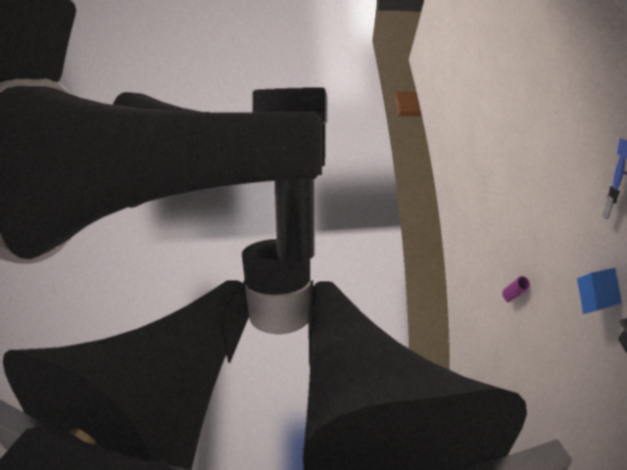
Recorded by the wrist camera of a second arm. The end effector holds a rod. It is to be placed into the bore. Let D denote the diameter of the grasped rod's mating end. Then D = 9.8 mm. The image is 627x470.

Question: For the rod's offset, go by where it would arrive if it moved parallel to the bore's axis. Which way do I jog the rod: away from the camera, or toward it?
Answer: away
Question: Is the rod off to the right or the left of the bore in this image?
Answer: The right
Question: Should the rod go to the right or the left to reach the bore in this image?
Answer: The left
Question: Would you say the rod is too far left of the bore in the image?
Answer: No
